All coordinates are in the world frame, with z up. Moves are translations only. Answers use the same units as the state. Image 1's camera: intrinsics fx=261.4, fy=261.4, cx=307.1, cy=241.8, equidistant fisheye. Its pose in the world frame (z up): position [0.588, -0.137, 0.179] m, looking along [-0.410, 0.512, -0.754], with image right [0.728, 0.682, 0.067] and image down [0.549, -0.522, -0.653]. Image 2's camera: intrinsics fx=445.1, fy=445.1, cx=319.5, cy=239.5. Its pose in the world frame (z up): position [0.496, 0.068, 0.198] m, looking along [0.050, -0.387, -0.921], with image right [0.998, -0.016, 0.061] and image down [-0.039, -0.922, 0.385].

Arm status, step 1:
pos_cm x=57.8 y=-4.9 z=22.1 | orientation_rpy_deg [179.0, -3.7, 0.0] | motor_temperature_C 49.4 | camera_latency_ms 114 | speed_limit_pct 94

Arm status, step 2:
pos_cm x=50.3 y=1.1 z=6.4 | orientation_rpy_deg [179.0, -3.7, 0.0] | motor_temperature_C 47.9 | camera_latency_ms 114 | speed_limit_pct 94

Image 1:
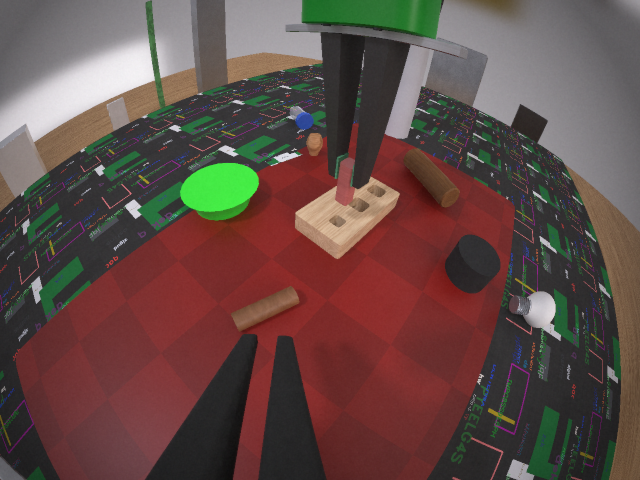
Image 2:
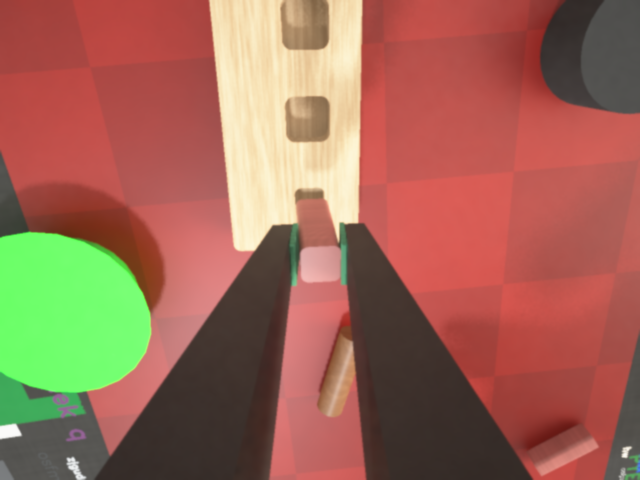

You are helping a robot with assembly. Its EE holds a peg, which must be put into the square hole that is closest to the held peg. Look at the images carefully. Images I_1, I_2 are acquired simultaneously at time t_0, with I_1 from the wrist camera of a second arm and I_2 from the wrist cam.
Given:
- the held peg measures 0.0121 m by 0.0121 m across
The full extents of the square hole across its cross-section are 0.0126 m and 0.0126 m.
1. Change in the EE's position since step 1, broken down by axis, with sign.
x=-7.5 y=6.0 z=-15.7
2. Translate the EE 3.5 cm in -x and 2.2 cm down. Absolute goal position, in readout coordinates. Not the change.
x=46.8 y=1.1 z=4.2
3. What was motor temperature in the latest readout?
47.9 C
